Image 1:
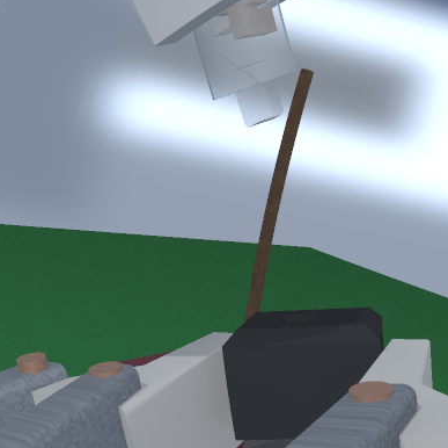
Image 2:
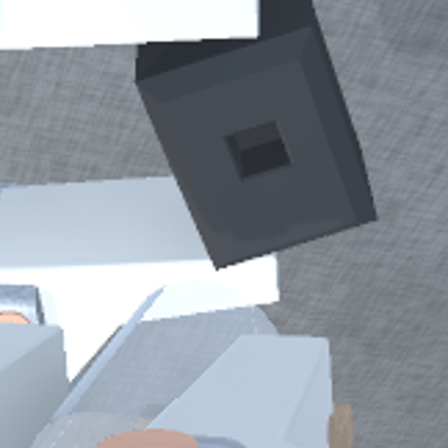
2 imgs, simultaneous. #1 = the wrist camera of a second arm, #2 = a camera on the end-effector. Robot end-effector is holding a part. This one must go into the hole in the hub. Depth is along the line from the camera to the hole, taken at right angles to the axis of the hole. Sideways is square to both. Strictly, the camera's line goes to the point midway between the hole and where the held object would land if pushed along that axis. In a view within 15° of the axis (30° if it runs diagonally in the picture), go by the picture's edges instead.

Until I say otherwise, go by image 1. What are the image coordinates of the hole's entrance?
(297, 317)
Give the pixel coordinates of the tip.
(265, 120)
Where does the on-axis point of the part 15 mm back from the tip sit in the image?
(237, 22)
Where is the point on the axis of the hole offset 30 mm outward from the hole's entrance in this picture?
(290, 118)
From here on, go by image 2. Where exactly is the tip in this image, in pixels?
(228, 327)
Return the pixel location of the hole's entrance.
(258, 151)
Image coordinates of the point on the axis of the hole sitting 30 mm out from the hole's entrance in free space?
(282, 350)
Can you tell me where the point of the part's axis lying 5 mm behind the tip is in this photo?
(209, 358)
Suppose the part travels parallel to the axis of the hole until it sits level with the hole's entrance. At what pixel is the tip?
(215, 134)
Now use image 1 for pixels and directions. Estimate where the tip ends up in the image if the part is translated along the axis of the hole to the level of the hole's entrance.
(273, 323)
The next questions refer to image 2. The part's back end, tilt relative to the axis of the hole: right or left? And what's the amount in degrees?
left, 19°
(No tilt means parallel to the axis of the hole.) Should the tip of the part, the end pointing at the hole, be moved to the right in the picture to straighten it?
No
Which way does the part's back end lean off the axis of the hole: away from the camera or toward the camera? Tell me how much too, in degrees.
toward, 11°
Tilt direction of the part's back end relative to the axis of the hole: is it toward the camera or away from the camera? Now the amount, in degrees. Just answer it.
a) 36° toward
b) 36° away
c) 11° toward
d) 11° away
c
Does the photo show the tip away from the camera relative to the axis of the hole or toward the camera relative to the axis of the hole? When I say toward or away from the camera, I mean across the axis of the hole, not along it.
toward
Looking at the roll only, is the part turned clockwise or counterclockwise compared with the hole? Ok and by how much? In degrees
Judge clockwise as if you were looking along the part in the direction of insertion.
clockwise, 12°
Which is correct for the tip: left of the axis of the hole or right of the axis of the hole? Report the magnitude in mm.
left, 4.0 mm
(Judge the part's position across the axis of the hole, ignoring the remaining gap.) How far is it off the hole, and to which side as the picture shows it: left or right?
4.0 mm to the left
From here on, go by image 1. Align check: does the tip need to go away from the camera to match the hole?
yes
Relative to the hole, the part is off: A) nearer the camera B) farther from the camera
A
